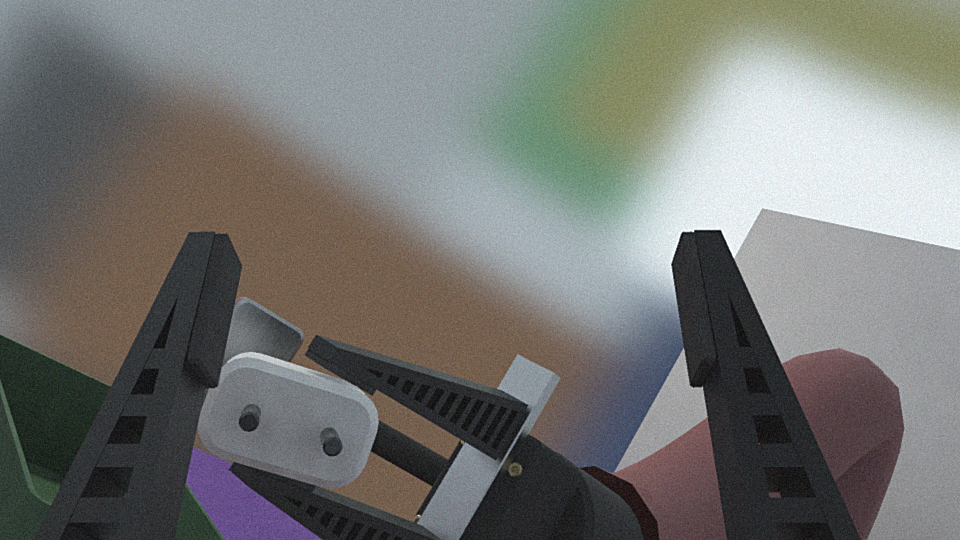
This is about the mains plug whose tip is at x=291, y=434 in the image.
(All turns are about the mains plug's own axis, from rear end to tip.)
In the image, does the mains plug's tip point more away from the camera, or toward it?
Toward

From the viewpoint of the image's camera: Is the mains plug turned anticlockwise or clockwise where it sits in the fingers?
Anticlockwise
